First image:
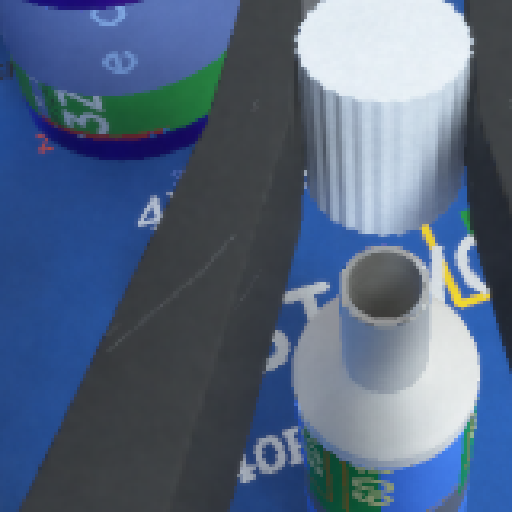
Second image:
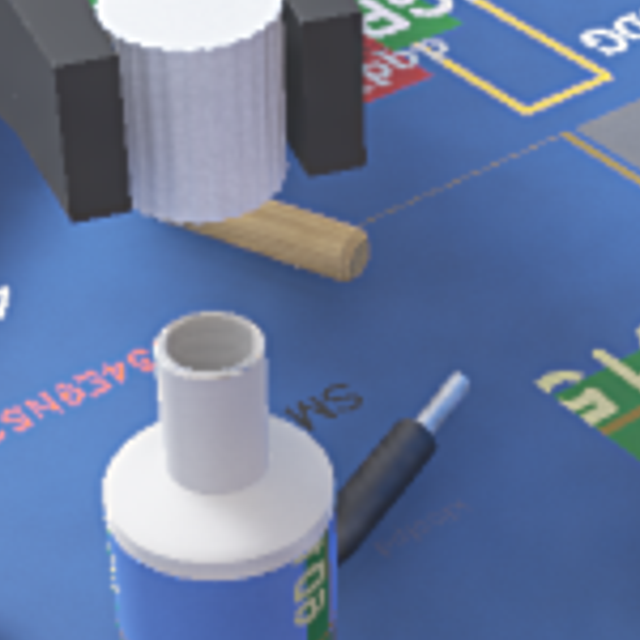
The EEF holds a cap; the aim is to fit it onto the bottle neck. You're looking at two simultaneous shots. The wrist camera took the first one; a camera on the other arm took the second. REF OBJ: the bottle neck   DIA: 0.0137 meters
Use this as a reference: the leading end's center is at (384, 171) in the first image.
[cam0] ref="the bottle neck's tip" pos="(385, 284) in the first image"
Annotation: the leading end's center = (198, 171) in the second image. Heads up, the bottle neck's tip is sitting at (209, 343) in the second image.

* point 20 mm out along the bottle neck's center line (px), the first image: (384, 199)
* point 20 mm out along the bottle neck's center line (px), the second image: (200, 209)
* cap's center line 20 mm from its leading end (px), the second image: (189, 24)
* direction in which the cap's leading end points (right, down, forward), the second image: [0.03, 0.76, 0.65]
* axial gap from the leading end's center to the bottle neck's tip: 25.5 mm
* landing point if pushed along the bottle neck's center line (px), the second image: (210, 345)
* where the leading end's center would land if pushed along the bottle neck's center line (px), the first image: (385, 282)
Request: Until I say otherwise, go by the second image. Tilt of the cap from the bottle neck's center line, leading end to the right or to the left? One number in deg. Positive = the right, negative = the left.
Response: 0
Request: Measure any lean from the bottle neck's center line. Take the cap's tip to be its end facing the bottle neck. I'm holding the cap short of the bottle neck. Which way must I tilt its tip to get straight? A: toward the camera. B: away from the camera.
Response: A
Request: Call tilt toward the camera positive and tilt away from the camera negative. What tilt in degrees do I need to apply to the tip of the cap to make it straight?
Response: +2°
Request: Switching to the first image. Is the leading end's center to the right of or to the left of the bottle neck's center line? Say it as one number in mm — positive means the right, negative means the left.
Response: 0.0
